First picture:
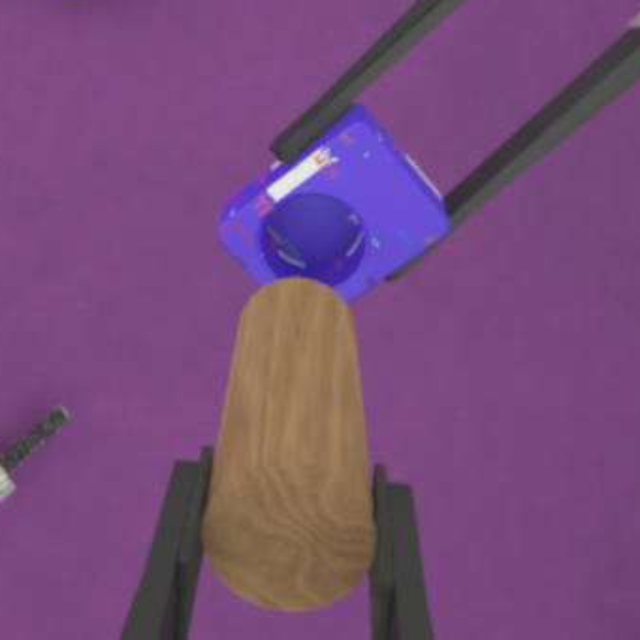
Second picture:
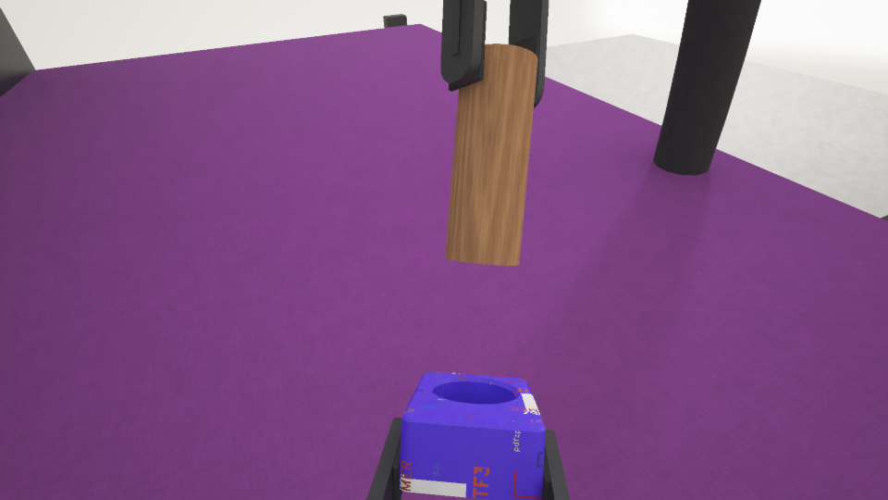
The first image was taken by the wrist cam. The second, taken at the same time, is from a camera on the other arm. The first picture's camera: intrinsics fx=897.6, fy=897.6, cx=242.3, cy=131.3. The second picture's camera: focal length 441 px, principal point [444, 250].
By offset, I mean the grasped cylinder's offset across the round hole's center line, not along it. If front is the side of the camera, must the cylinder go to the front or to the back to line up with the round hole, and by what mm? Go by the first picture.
To the front, 1.2 mm.
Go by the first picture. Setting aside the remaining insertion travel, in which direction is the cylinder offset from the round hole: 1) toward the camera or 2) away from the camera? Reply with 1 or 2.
2
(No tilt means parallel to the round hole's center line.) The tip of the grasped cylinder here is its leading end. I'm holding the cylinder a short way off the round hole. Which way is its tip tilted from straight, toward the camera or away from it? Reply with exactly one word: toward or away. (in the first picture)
away
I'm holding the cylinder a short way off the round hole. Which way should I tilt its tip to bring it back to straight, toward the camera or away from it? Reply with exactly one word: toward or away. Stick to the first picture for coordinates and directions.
toward
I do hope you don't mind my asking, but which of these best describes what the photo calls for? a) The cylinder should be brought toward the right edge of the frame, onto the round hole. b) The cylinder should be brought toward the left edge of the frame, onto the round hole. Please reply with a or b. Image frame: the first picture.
a
